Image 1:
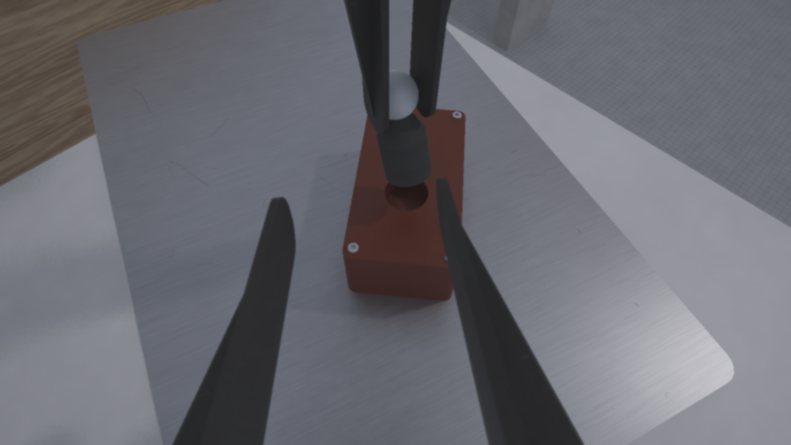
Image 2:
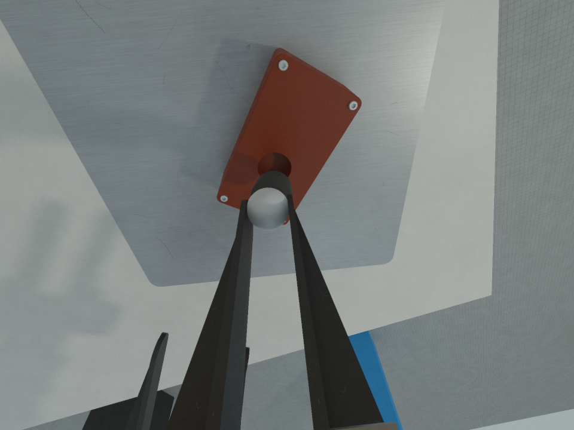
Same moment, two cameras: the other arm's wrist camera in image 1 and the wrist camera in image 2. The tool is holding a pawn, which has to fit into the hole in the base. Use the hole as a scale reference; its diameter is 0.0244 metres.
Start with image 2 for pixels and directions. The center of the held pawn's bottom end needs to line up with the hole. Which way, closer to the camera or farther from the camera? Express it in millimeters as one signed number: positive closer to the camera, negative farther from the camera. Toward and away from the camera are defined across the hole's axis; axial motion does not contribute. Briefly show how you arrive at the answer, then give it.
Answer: Image 2: leading end at [273, 188], hole at [274, 168]
Image 1: leading end at [408, 172], hole at [406, 192]
Let g be the gap along the axis, d the offset away from image 2's camera, and s the offset to the right in image 2
s ≈ -1.1 mm
In image 2 it looks 13.1 mm out along the axis: 0.43 g + 0.9 d + 0.01 s = 13.1
In image 1 it looks 10.1 mm out along the axis: 0.59 g - 0.73 d + 0.35 s = 10.1
Solving: g = 22.5 mm, d = 3.8 mm
Final answer: 3.8
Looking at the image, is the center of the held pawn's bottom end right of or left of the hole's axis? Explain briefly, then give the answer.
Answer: Leading end at [273, 188], hole at [274, 168]
Gap along the axis ≈ 22.5 mm
Pushed straight in, it lands at [273, 173]
Its miss has a component of 1.6 px left
Scale that way ≈ 1.39 px/mm
Offset = 1.6 / 1.39 = 1.2 mm
Final answer: Left
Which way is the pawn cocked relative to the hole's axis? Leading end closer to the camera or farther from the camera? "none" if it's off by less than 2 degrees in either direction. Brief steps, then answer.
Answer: If it were straight, the pawn would be seen about 30° from end-on
It's seen about 14° from end-on
Its back end leans 30 - 14 = 16° closer to the camera, so its leading end points farther from the camera
Final answer: Farther
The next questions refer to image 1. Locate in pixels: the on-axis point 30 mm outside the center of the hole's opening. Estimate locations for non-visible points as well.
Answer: [408, 157]
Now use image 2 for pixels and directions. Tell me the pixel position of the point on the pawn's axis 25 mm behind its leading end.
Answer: [271, 198]
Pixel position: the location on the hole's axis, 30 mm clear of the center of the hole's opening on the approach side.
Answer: [275, 189]
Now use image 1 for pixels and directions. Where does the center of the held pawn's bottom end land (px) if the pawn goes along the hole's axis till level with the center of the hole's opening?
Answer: [407, 198]
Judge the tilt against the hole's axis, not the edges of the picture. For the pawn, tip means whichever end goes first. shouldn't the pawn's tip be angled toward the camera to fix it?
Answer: no
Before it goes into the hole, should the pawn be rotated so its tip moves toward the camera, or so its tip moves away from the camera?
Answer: It should be rotated so its tip moves away from the camera.
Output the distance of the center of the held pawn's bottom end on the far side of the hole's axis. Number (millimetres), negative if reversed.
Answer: -3.9
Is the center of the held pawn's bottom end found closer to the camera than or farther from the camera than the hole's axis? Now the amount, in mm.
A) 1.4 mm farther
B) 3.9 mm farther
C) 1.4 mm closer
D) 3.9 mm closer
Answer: D
